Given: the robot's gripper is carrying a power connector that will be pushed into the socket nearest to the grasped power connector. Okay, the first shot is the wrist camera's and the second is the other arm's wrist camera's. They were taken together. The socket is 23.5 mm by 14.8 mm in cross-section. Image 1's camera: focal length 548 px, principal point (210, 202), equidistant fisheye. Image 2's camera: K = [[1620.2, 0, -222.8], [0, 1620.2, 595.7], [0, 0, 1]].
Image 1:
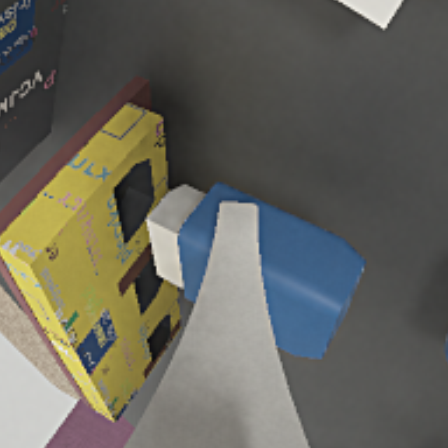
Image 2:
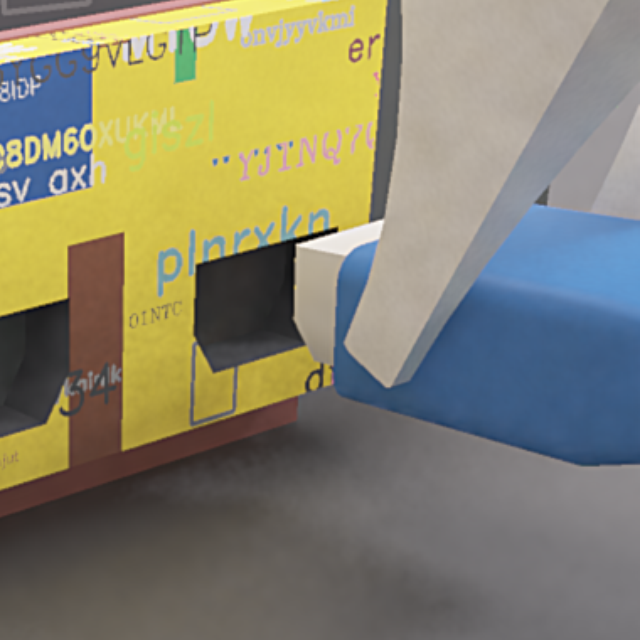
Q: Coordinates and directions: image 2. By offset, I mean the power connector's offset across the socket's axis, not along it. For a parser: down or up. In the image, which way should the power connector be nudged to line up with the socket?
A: down
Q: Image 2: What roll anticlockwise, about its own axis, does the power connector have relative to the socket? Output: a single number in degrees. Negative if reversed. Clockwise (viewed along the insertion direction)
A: 1
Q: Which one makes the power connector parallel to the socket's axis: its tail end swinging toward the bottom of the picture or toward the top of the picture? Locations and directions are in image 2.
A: down
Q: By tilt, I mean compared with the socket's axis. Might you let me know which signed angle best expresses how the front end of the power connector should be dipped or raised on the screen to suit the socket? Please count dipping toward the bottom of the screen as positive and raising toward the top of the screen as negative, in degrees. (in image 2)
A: -2°
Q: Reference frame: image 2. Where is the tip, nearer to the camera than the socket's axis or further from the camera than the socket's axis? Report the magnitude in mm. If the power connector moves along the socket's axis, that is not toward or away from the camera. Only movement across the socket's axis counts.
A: 0.8 mm further
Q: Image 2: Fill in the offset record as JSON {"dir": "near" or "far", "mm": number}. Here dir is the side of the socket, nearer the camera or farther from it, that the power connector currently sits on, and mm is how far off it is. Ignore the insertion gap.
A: {"dir": "far", "mm": 0.8}
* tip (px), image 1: (169, 226)
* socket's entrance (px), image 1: (136, 199)
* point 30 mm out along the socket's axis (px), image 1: (241, 250)
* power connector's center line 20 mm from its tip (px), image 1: (243, 263)
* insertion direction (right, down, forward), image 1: [-0.86, -0.40, 0.31]
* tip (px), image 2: (363, 284)
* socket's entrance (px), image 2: (265, 302)
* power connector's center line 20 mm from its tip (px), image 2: (510, 316)
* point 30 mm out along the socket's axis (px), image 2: (461, 361)
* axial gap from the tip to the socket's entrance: 12.9 mm
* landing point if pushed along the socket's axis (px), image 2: (284, 263)
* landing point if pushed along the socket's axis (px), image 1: (124, 204)
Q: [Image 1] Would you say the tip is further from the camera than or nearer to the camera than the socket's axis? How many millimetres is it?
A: 4.6 mm nearer
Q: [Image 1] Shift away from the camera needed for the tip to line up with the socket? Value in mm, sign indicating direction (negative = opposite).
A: 4.6
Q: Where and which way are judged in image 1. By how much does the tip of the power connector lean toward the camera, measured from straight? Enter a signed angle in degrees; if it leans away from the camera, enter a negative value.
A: -2°
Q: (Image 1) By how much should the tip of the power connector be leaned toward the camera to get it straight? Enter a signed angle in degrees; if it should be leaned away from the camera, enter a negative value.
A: 2°
